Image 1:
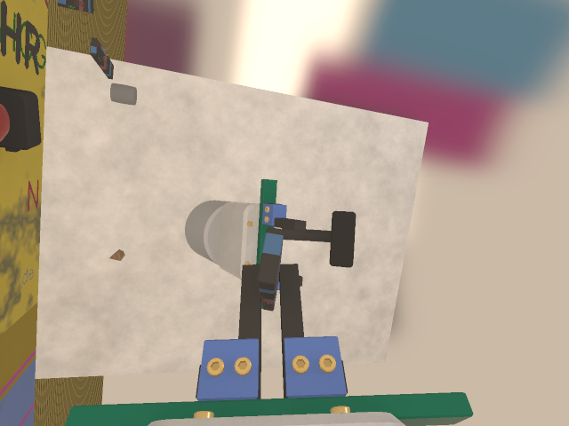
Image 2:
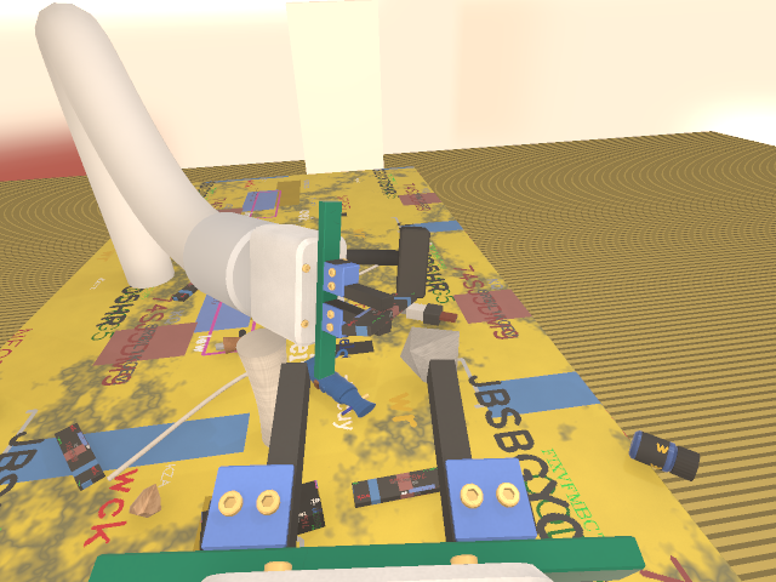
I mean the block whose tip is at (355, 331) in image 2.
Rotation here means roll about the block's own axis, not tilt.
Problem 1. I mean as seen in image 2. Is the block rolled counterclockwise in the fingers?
yes

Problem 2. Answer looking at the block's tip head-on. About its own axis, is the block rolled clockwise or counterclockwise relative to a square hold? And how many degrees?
counterclockwise, 11°

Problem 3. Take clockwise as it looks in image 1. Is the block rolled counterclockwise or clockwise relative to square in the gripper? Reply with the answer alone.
clockwise

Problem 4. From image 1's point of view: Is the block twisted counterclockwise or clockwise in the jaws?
clockwise
